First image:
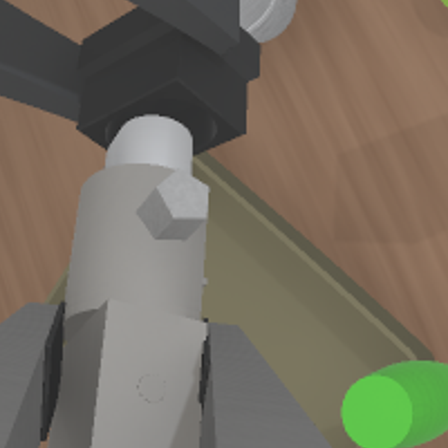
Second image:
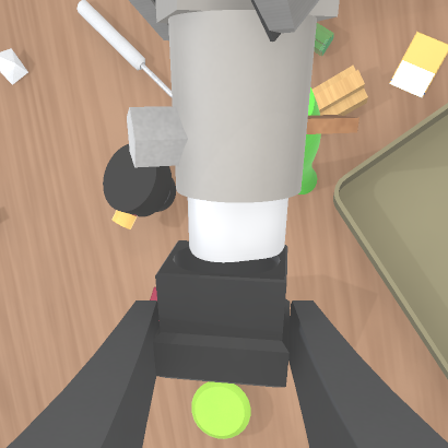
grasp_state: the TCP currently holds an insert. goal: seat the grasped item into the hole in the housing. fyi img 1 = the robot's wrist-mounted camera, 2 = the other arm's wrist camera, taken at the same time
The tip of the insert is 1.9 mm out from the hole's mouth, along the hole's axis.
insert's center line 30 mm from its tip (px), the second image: [241, 68]
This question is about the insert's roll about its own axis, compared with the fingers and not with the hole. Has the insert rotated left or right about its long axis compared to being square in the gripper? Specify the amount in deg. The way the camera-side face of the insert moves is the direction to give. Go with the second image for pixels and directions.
left, 20°
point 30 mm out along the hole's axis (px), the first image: [141, 284]
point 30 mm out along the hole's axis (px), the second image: [226, 82]
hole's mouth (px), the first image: [159, 132]
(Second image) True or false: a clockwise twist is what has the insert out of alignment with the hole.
False
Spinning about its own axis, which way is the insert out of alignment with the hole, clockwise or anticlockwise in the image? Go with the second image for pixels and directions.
It's out anticlockwise.
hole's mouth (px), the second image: [226, 257]
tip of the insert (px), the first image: [149, 145]
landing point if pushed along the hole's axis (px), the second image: [237, 258]
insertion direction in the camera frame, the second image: [0.01, 0.86, 0.52]
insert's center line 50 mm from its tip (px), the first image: [120, 421]
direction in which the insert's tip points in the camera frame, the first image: [0.09, -0.90, 0.43]
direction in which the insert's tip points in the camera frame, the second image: [0.00, 0.87, 0.50]
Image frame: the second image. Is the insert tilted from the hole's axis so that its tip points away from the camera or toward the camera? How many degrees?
toward, 1°
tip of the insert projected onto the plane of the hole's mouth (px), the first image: [150, 136]
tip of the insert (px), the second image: [237, 249]
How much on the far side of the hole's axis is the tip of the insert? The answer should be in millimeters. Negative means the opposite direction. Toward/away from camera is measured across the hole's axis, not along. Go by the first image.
1.5
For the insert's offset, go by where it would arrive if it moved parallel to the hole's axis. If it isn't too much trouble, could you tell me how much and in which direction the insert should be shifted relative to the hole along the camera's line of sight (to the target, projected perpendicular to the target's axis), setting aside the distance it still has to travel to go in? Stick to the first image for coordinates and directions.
1.5 mm toward the camera
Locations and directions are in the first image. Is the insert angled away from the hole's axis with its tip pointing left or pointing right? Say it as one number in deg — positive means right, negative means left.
-1
